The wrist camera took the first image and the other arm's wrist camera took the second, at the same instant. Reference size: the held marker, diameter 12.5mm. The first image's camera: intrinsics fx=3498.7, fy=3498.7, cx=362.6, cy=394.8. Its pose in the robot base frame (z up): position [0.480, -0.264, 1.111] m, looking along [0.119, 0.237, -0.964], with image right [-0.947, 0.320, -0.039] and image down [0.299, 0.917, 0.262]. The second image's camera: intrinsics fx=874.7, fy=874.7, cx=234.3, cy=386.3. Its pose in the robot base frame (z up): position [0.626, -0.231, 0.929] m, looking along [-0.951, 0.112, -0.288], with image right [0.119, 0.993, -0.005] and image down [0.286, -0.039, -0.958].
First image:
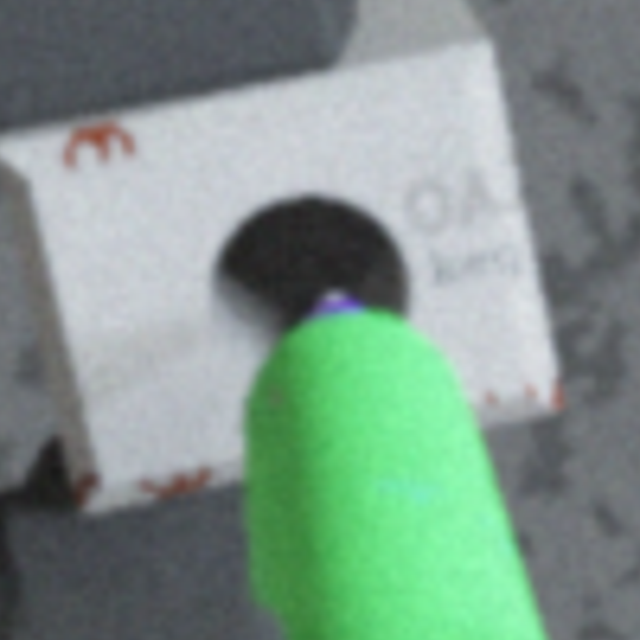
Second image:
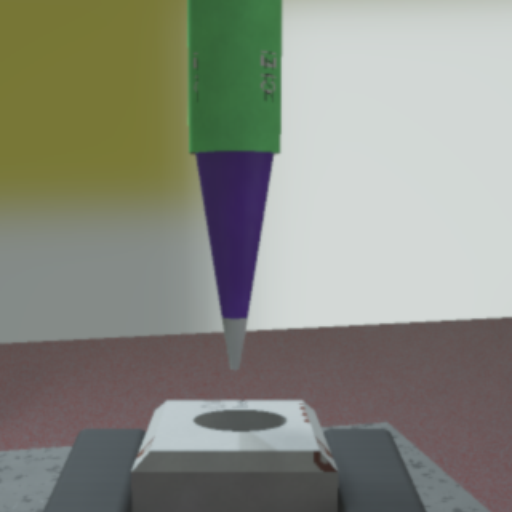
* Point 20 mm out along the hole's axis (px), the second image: [240, 279]
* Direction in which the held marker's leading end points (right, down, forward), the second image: [0.00, 0.98, 0.20]
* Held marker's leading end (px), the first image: [331, 302]
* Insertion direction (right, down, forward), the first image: [-0.05, -0.25, 0.97]
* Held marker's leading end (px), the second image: [234, 369]

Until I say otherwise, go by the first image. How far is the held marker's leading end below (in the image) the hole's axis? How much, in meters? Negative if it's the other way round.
-0.001

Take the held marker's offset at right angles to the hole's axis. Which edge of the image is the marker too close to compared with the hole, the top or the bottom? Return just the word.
top
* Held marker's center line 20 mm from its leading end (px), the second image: [234, 226]
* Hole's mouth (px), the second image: [240, 419]
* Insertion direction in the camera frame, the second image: [0.00, 0.98, 0.20]
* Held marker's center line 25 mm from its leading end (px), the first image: [350, 402]
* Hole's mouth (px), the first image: [310, 294]
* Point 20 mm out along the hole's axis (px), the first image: [322, 367]
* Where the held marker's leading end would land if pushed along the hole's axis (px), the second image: [234, 417]
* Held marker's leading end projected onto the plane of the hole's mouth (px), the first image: [327, 278]
